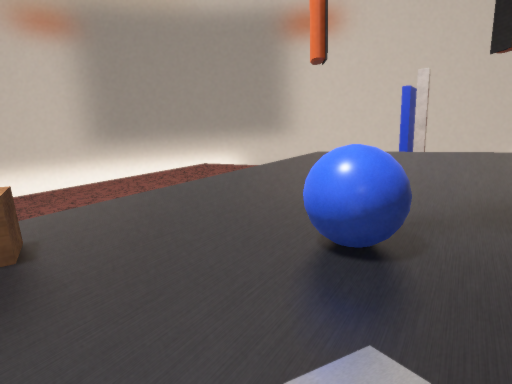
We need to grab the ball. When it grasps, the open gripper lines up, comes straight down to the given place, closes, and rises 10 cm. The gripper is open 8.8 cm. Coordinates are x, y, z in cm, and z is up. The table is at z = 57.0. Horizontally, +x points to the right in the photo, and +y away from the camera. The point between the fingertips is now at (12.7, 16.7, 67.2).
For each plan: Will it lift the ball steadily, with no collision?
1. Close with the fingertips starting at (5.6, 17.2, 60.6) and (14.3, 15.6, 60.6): Yes
